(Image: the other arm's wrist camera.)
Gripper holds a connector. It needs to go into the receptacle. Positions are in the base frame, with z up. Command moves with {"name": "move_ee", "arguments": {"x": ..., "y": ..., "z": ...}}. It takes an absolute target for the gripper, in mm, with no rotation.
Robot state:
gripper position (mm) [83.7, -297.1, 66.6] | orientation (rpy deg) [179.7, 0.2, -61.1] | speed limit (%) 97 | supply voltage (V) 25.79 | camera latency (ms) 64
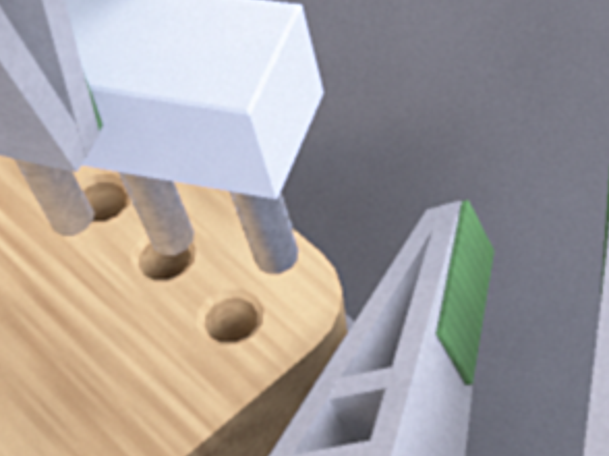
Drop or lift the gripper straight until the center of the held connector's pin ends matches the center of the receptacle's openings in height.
{"name": "move_ee", "arguments": {"x": 83.7, "y": -297.1, "z": 56.4}}
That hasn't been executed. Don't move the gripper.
{"name": "move_ee", "arguments": {"x": 83.7, "y": -297.1, "z": 66.6}}
